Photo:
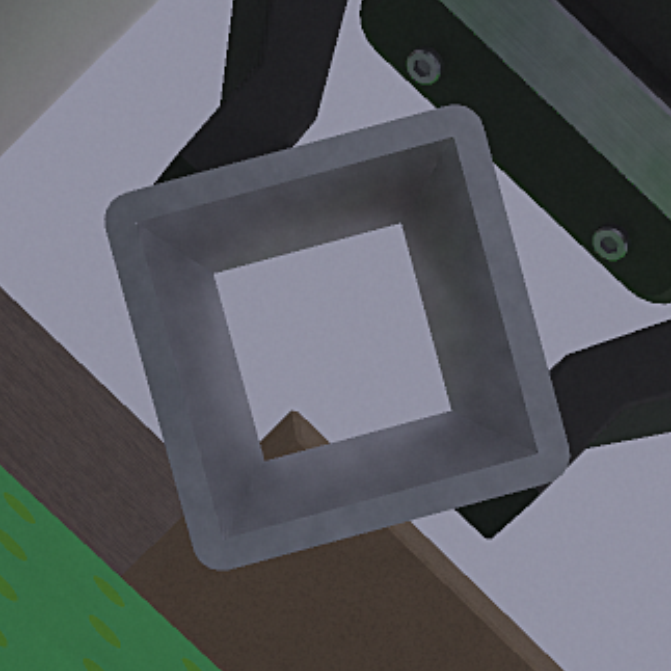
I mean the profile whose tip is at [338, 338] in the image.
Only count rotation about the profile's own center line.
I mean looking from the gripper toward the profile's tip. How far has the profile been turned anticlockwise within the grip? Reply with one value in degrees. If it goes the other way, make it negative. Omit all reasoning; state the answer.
+32
